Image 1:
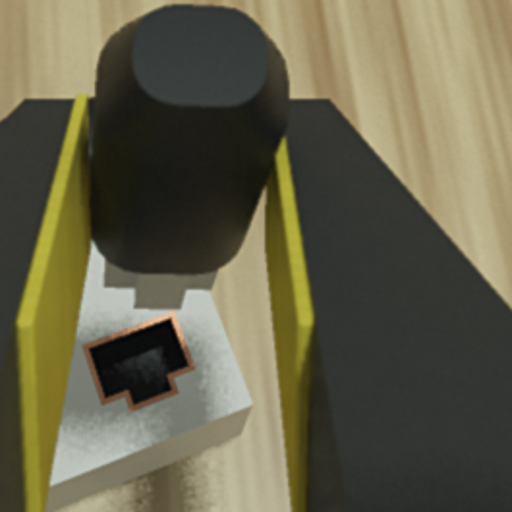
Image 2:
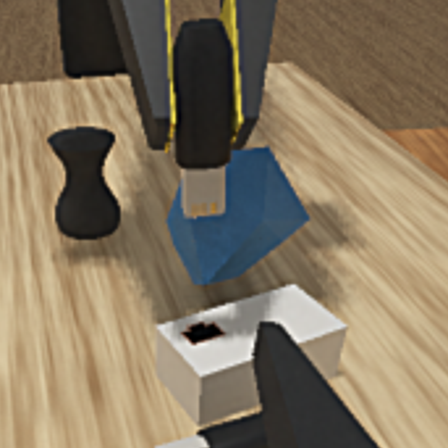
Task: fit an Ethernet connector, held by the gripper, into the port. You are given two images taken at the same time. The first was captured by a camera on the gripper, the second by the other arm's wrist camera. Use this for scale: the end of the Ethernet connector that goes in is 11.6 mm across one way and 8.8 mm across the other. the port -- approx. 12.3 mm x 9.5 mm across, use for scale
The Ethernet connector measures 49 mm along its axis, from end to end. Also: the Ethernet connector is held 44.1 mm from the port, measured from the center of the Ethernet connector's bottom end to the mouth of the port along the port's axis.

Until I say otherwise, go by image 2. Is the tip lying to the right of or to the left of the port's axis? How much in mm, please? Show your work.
Tip at (203, 211), port at (203, 333)
Gap along the axis ≈ 44.1 mm
Pushed straight in, it lands at (197, 333)
Its miss has a component of 5.8 px to the left
Scale that way ≈ 2.92 px/mm
Offset = 5.8 / 2.92 = 2.0 mm
So: 2.0 mm left
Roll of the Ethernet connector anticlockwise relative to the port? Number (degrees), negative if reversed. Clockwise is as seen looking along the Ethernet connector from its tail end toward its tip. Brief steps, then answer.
Across its tip, its midline runs from (183, 213) to (222, 209)
Matched to the port, that would run from (186, 216) to (220, 206)
So it's rolled about 21° clockwise
So: -21
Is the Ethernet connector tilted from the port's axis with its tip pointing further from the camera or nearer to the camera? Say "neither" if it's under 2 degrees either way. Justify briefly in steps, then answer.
If it were straight, the Ethernet connector would be seen about 65° from end-on
It's seen about 64° from end-on
Its tail end leans 65 - 64 = 1° nearer to the camera, so its tip points further from the camera
So: neither
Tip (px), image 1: (158, 259)
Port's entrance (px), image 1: (138, 357)
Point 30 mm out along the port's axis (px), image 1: (139, 296)
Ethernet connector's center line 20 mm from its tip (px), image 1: (171, 192)
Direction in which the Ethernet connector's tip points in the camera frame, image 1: [-0.12, 0.52, 0.85]
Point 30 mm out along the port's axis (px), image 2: (207, 254)
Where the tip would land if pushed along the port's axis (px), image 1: (153, 357)
